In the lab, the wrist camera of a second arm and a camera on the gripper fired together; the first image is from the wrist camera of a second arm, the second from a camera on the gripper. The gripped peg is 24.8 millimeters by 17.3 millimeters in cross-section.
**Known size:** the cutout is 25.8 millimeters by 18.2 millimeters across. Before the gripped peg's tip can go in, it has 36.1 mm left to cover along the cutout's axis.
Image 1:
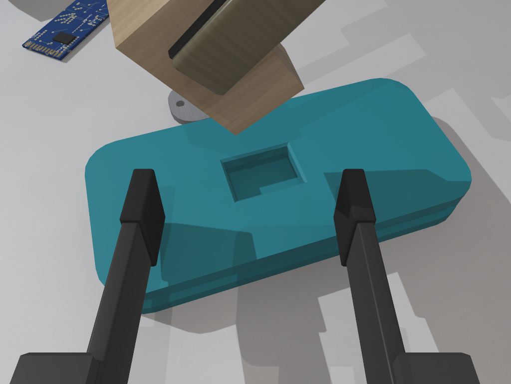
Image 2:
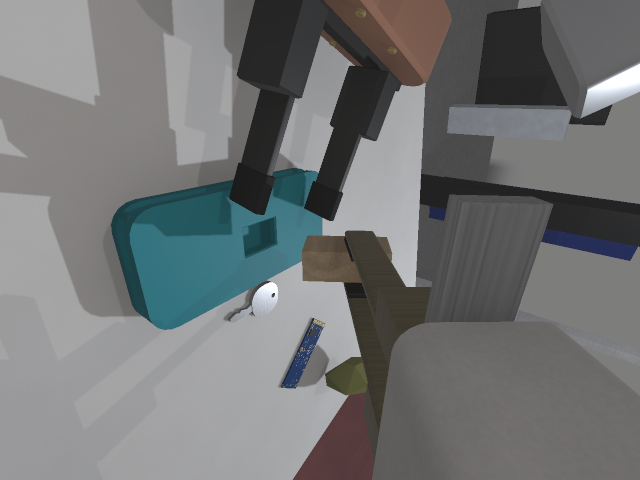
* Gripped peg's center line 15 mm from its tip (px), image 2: [331, 257]
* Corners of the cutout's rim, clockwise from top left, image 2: [243, 228], [275, 217], [276, 243], [245, 256]
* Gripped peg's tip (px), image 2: [305, 257]
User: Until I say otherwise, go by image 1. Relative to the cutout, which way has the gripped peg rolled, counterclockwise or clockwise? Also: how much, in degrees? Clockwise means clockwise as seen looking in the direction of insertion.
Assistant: 2° clockwise
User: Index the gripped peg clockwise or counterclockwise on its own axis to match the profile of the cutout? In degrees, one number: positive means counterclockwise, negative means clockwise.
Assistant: 2
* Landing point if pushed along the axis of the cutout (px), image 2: [260, 241]
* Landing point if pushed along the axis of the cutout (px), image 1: [261, 164]
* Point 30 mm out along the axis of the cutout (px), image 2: [297, 249]
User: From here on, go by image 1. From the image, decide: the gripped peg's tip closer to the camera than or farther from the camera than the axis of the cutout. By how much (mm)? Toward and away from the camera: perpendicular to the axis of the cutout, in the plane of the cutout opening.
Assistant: 2.9 mm farther
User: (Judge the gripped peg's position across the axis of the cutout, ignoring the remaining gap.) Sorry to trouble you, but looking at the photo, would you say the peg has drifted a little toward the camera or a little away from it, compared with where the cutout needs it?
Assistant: away
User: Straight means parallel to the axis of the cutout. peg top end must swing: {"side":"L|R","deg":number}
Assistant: {"side":"R","deg":31}
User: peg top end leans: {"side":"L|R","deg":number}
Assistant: {"side":"L","deg":31}
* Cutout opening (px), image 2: [260, 236]
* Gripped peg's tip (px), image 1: [260, 92]
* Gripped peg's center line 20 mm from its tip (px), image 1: [221, 55]
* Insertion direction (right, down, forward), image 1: [0.02, 0.55, 0.83]
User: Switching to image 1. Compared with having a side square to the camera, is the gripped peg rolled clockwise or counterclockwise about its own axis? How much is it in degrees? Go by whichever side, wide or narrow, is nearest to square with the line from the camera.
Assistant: 18° clockwise
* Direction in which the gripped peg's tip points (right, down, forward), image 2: [-1.00, -0.02, 0.06]
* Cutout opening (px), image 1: [262, 170]
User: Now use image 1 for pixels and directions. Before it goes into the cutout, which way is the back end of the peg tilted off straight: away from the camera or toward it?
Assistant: The back end is tilted 13° toward the camera.
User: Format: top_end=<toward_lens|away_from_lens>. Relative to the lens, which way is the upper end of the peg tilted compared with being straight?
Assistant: top_end=toward_lens
